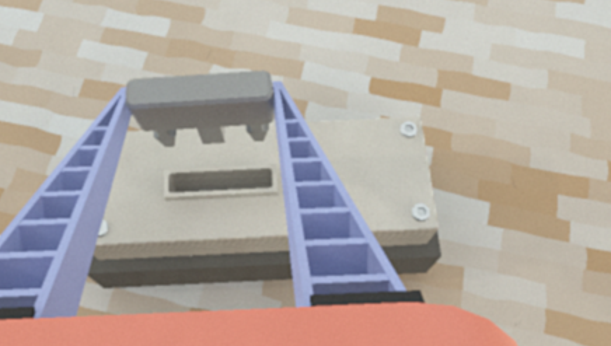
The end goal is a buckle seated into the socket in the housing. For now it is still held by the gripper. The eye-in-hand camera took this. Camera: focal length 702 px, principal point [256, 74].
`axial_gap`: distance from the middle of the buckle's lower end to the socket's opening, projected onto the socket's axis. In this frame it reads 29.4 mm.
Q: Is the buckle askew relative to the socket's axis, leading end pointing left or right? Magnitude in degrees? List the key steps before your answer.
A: Leading end at [214, 135]
30 mm back along its center line: [201, 99]
If it were straight, that would be at [204, 95]
The difference has a component of 4.1 px left
At about 3.59 px/mm, that's 4.1 / 3.59 = 1.1 mm
Its upper end leans asin(1.1 / 30) = 2° that way, so its leading end points right
Final answer: 2 degrees right
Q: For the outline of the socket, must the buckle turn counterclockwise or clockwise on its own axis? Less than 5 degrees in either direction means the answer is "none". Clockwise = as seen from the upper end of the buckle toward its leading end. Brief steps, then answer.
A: Across its leading end, its midline runs from [163, 138] to [264, 132]
Matched to the socket, that would run from [163, 138] to [264, 132]
So it's rolled about 0°
Final answer: none
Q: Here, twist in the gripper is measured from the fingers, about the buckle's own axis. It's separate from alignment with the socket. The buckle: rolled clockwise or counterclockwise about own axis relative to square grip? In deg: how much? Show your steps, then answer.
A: Across its leading end, its midline runs from [163, 138] to [264, 132]
Square in the fingers, that would run from [163, 138] to [264, 132]
So it's rolled about 0°
Final answer: 0 degrees
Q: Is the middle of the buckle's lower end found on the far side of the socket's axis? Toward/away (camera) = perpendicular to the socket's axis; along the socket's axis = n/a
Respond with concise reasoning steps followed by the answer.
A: Leading end at [214, 135], socket at [220, 180]
Gap along the axis ≈ 29.4 mm
Pushed straight in, it lands at [221, 166]
Its miss has a component of 13.7 px away from the camera
Scale that way ≈ 2.69 px/mm
Offset = 13.7 / 2.69 = 5.1 mm
Final answer: Yes
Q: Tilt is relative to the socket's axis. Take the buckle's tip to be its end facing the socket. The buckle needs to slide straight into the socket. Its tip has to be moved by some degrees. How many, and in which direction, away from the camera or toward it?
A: 2 degrees, toward the camera.
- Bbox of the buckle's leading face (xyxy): [163, 123, 264, 147]
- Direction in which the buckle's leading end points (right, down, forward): [0.06, 0.41, 0.91]
